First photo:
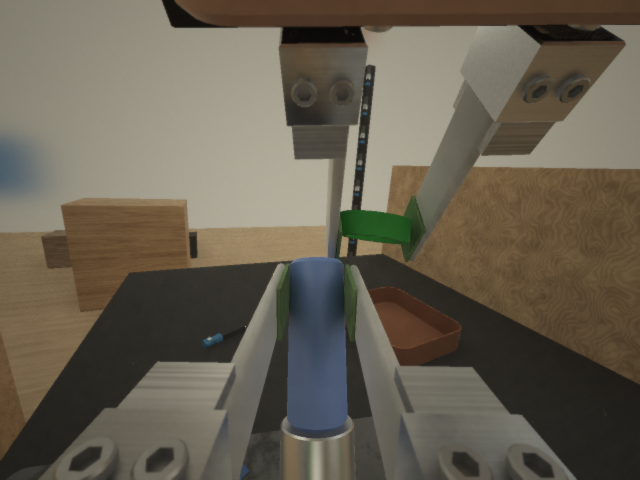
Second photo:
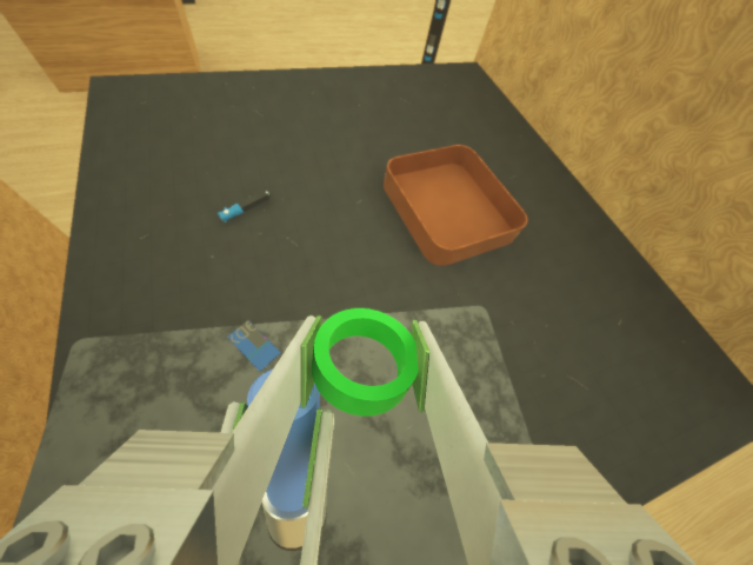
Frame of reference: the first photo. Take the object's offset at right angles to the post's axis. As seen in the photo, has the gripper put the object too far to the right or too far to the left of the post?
It has put it too far to the right.

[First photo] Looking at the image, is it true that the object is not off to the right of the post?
No

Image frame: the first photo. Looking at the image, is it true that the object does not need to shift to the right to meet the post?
Yes

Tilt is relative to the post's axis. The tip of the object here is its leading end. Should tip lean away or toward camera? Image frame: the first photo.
toward

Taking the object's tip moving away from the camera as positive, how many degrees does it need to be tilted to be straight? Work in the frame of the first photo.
-10°

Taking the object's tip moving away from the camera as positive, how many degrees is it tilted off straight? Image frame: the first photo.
10°

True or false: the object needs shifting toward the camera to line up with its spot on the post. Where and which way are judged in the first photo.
True

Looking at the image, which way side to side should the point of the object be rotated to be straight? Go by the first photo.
Right
